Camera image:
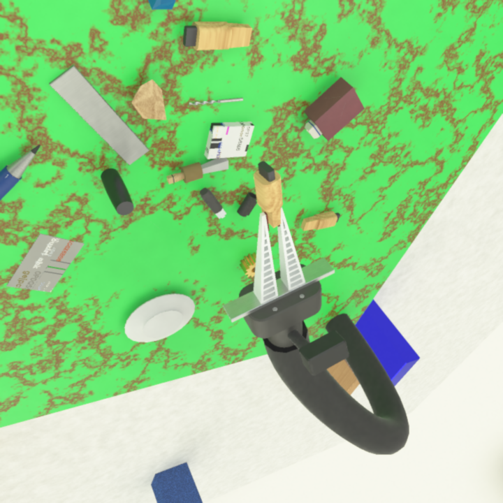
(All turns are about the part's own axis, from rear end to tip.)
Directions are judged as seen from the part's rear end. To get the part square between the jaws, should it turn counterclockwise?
yes
